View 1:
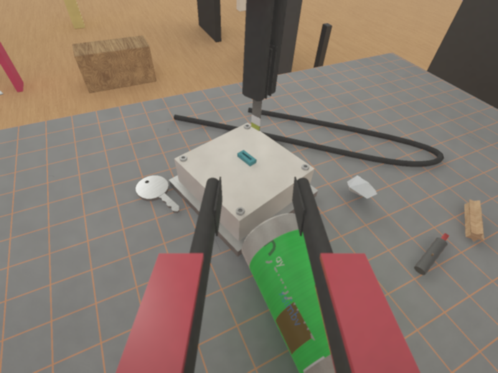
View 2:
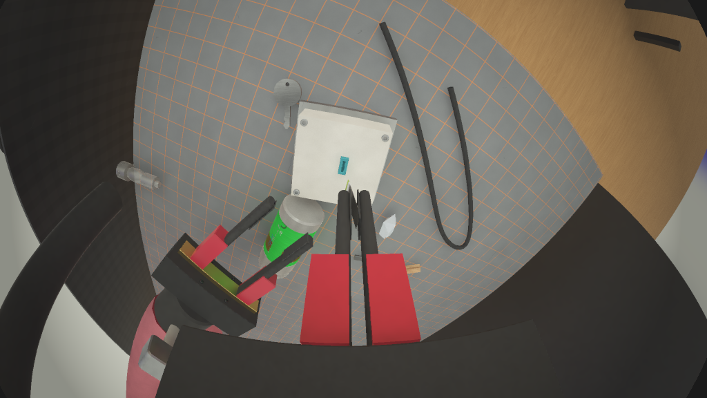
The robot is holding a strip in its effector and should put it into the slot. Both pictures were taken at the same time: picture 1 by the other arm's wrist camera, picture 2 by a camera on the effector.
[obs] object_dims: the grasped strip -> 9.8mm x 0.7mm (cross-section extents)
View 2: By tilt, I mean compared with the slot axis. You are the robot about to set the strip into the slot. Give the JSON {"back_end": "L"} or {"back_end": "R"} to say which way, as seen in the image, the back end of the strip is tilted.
{"back_end": "R"}
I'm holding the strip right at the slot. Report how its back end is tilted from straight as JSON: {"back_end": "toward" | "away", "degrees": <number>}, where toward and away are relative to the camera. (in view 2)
{"back_end": "toward", "degrees": 8}
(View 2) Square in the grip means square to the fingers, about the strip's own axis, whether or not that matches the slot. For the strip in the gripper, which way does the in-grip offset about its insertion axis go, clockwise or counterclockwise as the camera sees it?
clockwise
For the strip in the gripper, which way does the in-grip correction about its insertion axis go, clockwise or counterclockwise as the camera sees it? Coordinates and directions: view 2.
counterclockwise
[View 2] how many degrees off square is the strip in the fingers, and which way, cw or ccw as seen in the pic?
15° cw
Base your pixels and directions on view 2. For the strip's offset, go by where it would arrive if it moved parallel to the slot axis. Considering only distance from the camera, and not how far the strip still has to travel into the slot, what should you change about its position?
Move it closer to the camera
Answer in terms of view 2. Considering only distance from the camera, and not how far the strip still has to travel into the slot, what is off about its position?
It is too far from the camera
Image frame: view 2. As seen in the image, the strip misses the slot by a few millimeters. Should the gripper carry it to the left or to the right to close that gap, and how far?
To the left, 4.9 mm
